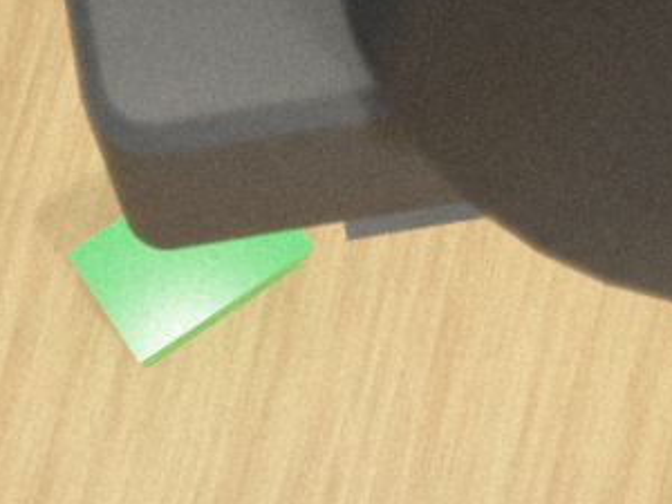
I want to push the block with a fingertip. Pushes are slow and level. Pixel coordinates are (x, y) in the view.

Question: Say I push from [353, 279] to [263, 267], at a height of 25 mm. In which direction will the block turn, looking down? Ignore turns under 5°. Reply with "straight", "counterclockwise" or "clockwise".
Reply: counterclockwise
